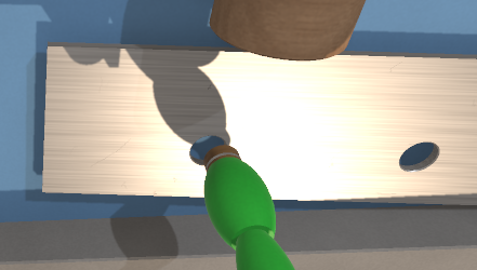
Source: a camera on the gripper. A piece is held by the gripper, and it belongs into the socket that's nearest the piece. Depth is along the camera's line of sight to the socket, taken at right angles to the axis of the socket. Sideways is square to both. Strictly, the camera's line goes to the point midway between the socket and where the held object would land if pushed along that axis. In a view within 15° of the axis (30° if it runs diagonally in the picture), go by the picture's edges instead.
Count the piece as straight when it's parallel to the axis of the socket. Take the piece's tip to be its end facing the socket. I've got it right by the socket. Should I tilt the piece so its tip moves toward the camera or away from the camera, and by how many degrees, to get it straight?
Tip away from the camera, 2°
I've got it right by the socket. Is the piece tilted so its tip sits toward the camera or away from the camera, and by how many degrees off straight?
Tip toward the camera, 2°
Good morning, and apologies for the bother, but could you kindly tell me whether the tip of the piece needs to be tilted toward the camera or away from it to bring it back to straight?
Away
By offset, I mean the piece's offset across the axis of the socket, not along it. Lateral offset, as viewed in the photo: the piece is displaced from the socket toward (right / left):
Right
